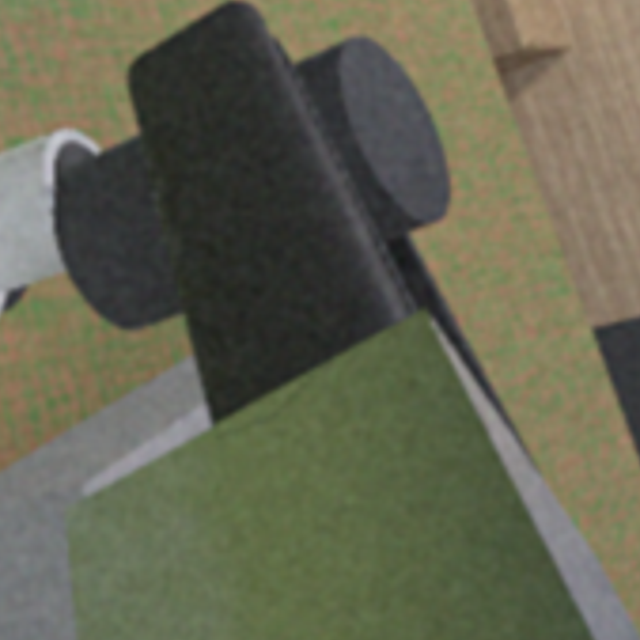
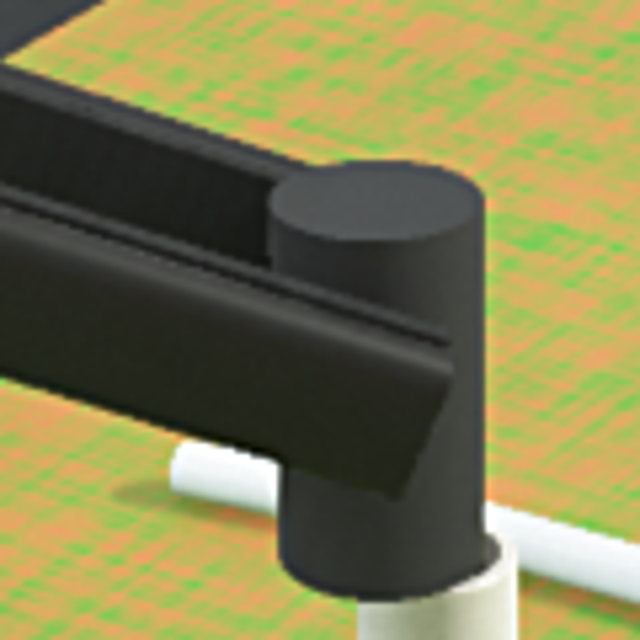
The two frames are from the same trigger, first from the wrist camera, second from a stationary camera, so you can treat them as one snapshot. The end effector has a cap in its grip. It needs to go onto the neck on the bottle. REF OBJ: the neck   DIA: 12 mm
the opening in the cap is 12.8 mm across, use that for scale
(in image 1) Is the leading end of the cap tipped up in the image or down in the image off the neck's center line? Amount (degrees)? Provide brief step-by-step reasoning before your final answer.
Leading end at [107, 245]
20 mm back along its center line: [302, 165]
If it were straight, that would be at [311, 177]
The difference has a component of 14.3 px up in the image
At about 12.76 px/mm, that's 14.3 / 12.76 = 1.1 mm
Its tail end leans asin(1.1 / 20) = 3° that way, so its leading end points down in the image
Answer: Down, 3 degrees

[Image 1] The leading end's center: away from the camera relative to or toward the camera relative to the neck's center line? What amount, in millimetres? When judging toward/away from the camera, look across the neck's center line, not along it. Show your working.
Image 1: leading end at [107, 245], neck at [86, 192]
Image 2: leading end at [382, 558], neck at [436, 551]
Let g be the gap along the axis, d the offset away from image 1's camera, and s the offset downward in image 1
s ≈ 4.9 mm
In image 1 it looks 0.2 mm out along the axis: 0.85 g + 0.52 d - 0.01 s = 0.2
In image 2 it looks -4.0 mm across the axis (right is positive): 0.88 d - 0.47 s = -4.0
Solving: g = 1.5 mm, d = -1.9 mm
Answer: Toward, 1.9 mm

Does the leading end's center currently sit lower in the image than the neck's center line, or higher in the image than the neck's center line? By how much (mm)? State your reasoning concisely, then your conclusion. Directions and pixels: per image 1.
Leading end at [107, 245], neck at [86, 192]
Gap along the axis ≈ 1.5 mm
Pushed straight on, it lands at [94, 249]
Its miss has a component of 56.6 px down in the image
Scale that way ≈ 11.47 px/mm
Offset = 56.6 / 11.47 = 4.9 mm
Answer: Lower, 4.9 mm
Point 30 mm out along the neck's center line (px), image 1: [394, 82]
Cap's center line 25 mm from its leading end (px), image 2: [377, 244]
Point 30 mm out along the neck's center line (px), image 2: [433, 186]
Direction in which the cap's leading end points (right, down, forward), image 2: [0.00, 0.87, 0.50]
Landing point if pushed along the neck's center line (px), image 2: [382, 575]
